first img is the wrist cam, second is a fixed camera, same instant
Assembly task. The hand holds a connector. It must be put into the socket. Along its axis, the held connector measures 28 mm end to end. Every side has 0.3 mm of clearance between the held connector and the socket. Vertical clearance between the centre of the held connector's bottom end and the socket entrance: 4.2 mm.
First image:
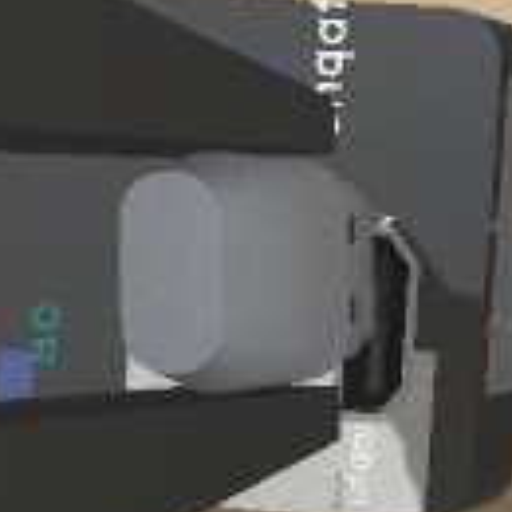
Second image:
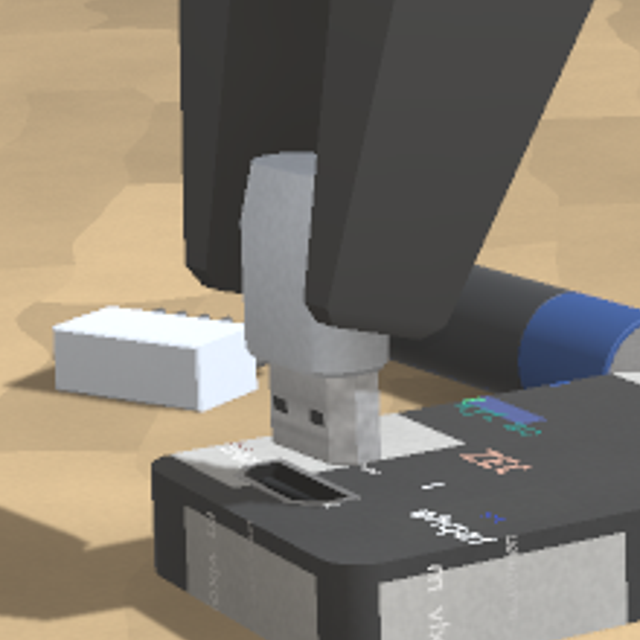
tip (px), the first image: x=347, y=269
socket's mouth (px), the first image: x=375, y=324
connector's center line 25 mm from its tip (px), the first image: x=192, y=272
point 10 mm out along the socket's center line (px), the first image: x=322, y=328
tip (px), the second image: x=319, y=450
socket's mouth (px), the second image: x=290, y=483
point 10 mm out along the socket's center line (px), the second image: x=286, y=383
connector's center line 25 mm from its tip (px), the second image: x=310, y=194
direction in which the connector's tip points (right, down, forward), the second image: [0.04, 0.99, 0.16]
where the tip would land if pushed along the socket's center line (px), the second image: x=321, y=493
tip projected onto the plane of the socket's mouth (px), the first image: x=368, y=268
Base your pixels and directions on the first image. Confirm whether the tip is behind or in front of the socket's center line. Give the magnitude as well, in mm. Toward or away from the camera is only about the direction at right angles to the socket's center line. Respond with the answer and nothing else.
behind, 0.3 mm
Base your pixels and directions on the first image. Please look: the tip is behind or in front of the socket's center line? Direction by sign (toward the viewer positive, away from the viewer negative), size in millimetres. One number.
-0.3
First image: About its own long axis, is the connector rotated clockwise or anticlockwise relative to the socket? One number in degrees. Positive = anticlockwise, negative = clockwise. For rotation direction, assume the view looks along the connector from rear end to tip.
5
